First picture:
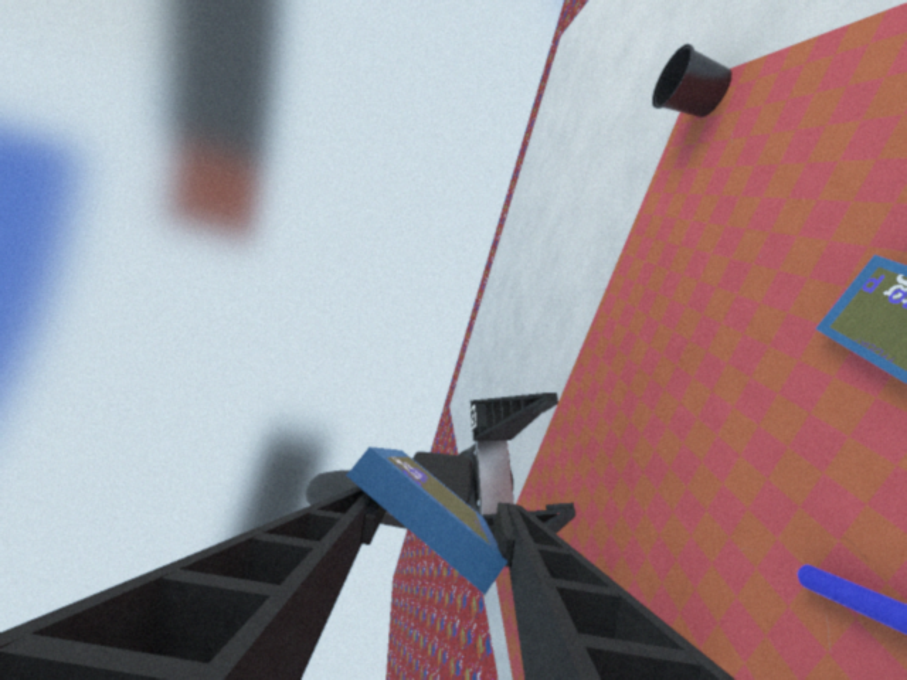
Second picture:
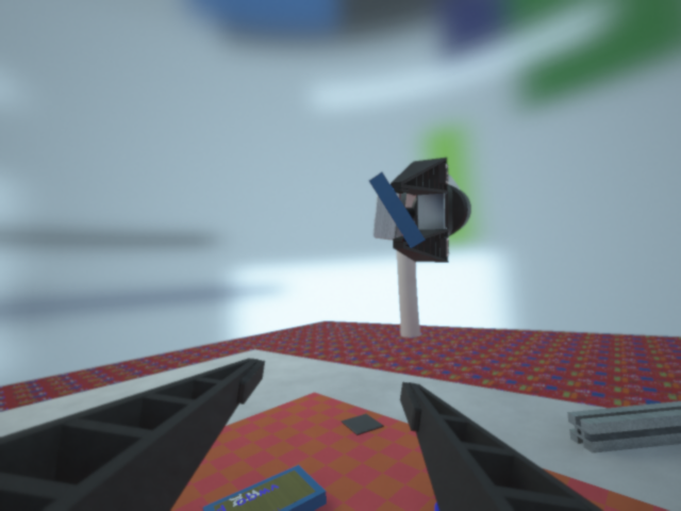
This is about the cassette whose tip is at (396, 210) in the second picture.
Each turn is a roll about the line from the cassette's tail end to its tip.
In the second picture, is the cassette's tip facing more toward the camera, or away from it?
Toward
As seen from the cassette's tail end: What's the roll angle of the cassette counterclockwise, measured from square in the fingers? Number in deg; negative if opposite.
-30
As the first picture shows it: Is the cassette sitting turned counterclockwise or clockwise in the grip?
Clockwise
